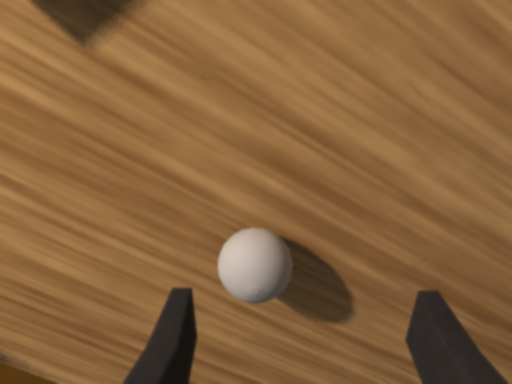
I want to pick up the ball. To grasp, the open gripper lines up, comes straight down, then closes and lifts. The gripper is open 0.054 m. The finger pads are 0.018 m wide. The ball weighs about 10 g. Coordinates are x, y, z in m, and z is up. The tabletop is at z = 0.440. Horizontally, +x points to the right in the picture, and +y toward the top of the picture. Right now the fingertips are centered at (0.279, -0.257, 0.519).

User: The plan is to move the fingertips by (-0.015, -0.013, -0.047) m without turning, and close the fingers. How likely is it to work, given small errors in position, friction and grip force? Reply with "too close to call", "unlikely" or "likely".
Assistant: unlikely
